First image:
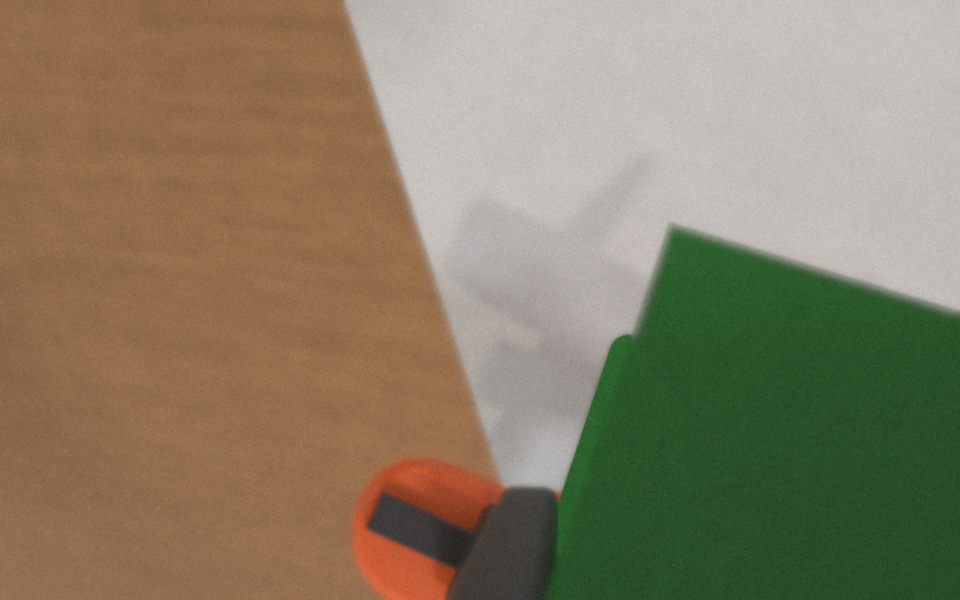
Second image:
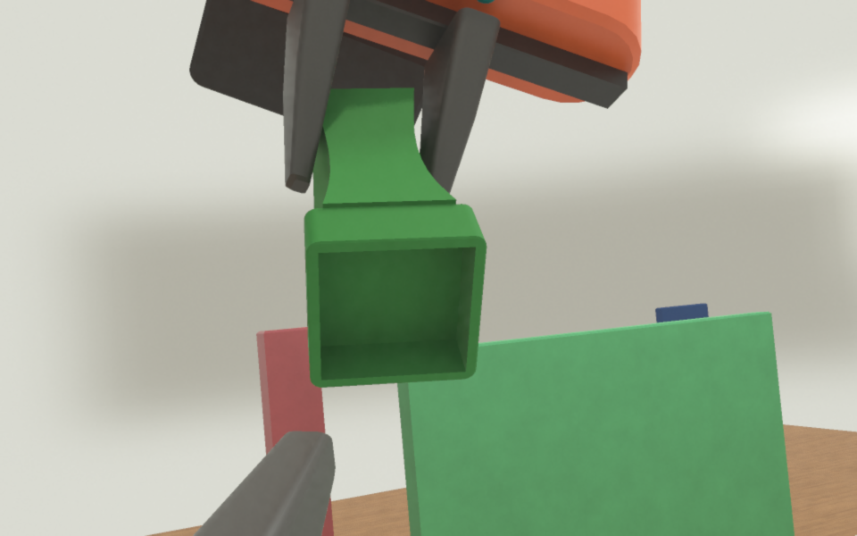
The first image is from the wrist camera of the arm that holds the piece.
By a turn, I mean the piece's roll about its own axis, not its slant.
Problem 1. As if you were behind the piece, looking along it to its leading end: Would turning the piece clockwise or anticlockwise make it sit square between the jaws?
anticlockwise
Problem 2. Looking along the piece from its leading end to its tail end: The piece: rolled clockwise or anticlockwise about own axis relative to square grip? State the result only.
anticlockwise
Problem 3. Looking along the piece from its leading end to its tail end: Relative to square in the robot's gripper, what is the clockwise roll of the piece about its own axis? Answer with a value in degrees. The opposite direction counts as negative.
-19
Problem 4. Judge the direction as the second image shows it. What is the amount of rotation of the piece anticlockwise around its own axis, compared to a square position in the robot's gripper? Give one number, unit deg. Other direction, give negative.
+19
